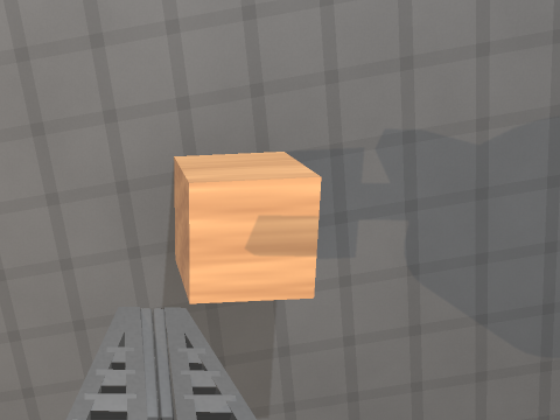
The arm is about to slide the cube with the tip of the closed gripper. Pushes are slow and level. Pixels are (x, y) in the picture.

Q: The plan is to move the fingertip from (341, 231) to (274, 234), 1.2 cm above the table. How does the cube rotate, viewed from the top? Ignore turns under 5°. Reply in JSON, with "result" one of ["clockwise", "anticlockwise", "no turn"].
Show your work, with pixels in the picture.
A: In the picture, it goes mostly left.
The center of mass is at (239, 223). Projected to the push's height, it's at (234, 215).
The push's line passes below the center of mass.
Pushing left, below the center of mass, turns it clockwise.
Answer: {"result": "clockwise"}
